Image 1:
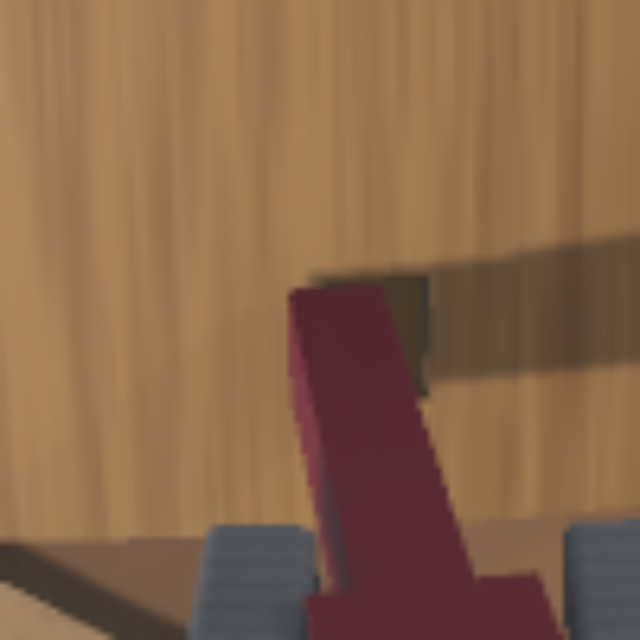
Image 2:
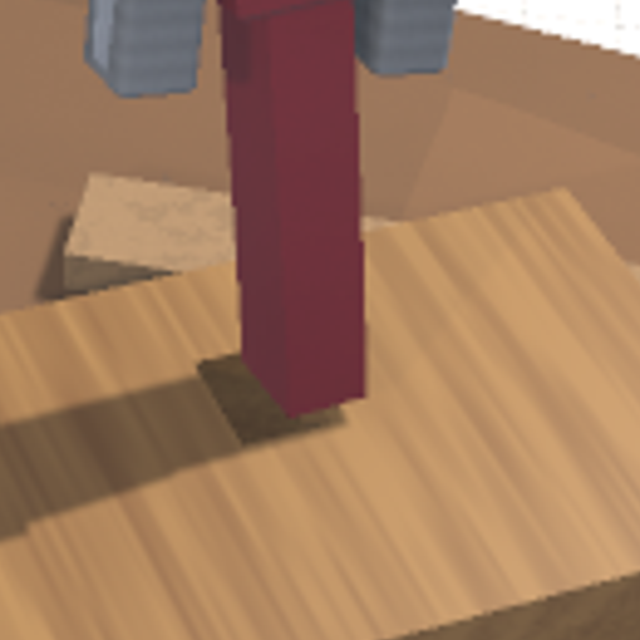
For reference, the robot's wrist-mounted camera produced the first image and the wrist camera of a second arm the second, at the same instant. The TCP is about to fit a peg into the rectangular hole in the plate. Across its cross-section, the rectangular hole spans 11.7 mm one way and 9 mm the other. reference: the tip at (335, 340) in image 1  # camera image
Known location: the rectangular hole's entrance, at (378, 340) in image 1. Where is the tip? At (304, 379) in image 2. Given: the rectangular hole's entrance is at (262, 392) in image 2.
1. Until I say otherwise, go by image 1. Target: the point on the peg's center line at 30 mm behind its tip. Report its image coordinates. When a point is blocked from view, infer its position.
(392, 559)

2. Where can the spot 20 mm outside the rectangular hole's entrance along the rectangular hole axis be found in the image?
(409, 434)

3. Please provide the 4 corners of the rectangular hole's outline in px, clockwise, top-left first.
(324, 279), (430, 274), (431, 399), (327, 405)

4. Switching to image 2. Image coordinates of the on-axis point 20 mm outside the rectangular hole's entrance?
(276, 225)

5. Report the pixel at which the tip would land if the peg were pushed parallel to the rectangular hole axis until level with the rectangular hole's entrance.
(303, 389)

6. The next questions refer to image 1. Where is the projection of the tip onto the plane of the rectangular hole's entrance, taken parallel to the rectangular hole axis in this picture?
(333, 334)

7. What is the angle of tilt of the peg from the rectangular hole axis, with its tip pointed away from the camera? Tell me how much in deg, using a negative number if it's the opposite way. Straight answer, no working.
-11

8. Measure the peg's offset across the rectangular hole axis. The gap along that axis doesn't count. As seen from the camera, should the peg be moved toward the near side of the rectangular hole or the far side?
far

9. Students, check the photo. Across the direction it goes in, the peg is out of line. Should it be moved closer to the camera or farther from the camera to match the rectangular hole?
Farther

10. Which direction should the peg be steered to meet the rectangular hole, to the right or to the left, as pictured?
It should be steered to the right.

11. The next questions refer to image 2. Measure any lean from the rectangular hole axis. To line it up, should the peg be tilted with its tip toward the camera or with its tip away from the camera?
Tilt it 9° with its tip away from the camera.

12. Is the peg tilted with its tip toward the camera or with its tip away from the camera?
It's tilted 9° with its tip toward the camera.
